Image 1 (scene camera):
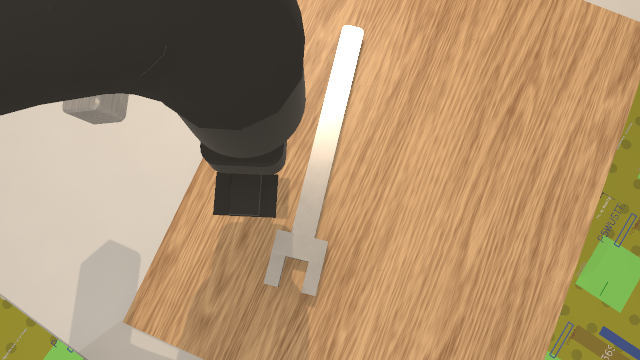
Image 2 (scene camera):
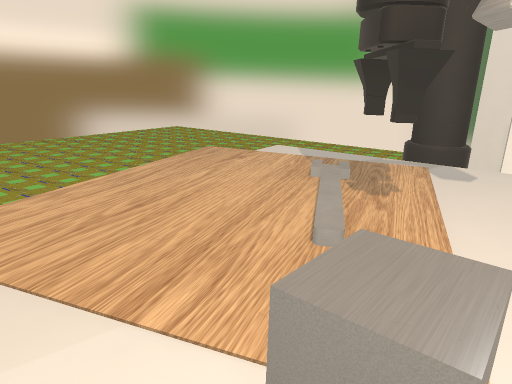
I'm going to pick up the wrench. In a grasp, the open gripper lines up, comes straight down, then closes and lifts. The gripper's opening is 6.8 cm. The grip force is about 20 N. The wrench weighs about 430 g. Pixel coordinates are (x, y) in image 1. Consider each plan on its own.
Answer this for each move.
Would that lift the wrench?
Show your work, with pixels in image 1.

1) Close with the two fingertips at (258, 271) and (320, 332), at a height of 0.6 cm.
Way in: clear.
The fingers overlap it by 0.6 cm from their tips.
They only catch its edge, so the first finger pushes it aside.
Answer: No.

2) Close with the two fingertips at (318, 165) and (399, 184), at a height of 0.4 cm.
Way in: a finger hits the wrench at (315, 173).
Answer: No.

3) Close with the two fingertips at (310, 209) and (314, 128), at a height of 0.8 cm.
Way in: a finger hits the wrench at (323, 127).
Answer: No.
